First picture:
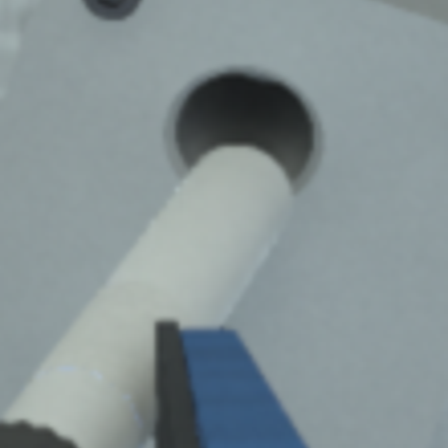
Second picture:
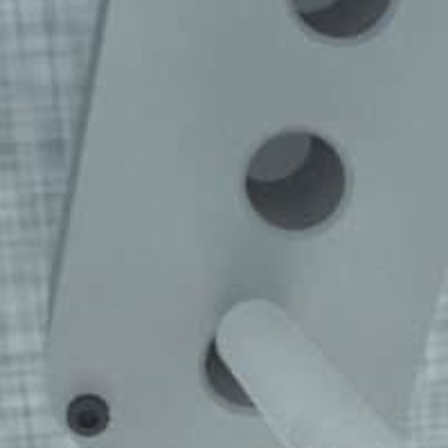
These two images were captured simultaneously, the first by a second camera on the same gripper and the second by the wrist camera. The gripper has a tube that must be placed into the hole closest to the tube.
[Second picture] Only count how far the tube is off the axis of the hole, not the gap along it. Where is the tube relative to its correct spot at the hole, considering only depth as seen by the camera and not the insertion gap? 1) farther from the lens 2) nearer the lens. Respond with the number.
2
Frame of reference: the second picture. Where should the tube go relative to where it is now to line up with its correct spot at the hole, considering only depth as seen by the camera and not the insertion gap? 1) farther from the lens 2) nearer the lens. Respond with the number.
1
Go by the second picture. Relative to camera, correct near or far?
Far
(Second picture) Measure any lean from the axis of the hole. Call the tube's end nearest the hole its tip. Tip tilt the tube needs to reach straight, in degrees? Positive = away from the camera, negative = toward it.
+5°
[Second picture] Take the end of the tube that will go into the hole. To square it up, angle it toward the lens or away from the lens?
Away from the lens
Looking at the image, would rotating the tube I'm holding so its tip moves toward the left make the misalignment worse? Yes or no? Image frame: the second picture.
Yes
